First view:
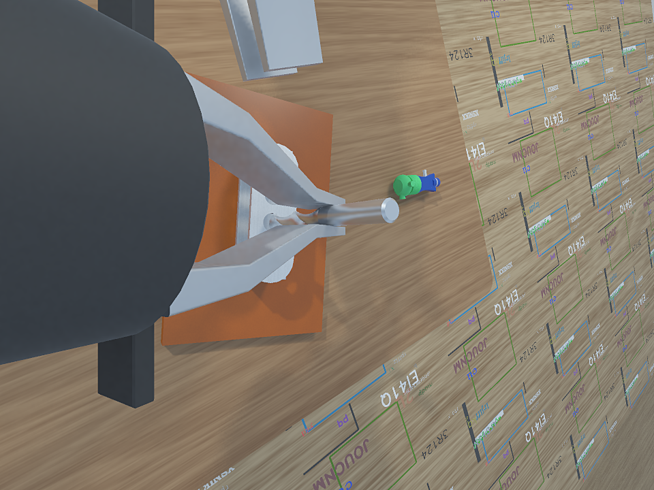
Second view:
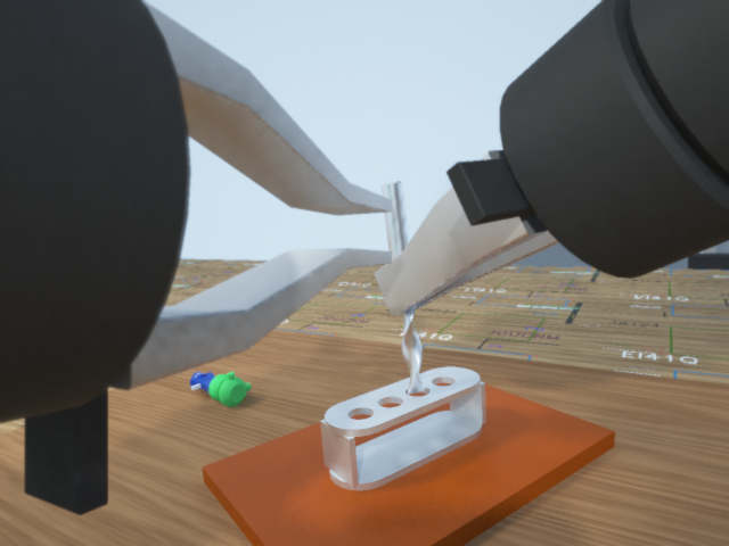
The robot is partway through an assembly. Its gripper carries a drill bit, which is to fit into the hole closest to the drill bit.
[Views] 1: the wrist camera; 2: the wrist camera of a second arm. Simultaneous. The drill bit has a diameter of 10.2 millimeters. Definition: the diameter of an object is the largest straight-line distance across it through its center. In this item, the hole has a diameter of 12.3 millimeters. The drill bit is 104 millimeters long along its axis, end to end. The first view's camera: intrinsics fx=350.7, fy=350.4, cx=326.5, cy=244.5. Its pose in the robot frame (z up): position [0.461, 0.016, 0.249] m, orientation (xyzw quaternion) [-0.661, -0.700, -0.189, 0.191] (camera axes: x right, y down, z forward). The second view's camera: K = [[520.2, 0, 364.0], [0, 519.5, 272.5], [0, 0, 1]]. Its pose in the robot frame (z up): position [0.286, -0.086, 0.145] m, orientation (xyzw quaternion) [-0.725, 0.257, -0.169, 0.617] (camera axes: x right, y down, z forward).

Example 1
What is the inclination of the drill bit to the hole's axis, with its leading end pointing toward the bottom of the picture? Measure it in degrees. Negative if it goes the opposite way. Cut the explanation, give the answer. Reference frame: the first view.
-1
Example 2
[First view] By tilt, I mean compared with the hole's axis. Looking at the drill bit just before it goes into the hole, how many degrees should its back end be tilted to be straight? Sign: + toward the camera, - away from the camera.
+5°
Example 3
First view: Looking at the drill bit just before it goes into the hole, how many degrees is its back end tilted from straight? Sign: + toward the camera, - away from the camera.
-5°
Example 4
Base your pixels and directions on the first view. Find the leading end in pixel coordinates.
[272, 221]
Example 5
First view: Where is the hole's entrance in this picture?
[272, 222]
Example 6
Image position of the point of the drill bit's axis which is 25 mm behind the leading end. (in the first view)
[292, 219]
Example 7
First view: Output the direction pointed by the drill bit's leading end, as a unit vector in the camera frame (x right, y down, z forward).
[-0.59, -0.01, 0.81]
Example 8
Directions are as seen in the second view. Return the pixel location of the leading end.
[416, 391]
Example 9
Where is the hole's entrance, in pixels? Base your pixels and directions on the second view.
[417, 391]
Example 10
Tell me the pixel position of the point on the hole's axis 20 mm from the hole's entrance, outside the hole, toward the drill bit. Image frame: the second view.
[415, 353]
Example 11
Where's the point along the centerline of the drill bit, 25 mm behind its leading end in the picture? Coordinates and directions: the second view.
[410, 342]
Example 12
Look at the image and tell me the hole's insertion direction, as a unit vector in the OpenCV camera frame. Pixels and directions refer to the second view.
[0.07, 0.98, 0.18]
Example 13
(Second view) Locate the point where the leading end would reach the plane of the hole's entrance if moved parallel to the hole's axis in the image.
[416, 391]
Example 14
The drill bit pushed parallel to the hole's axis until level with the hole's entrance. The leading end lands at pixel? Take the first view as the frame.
[272, 221]
